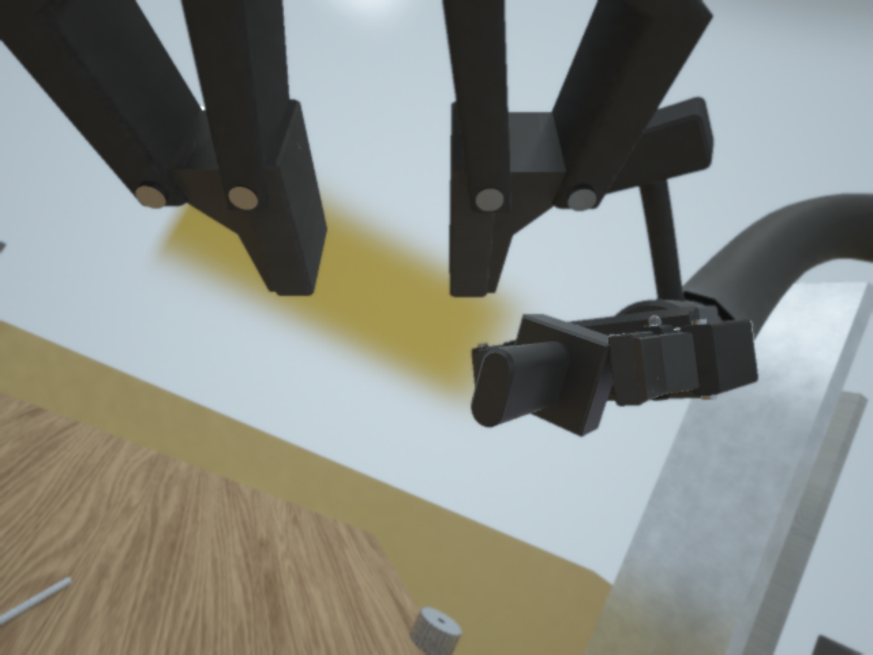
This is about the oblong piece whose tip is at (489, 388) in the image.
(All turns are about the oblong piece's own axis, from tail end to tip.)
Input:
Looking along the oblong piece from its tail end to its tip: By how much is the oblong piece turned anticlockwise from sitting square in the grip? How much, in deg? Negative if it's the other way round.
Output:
24
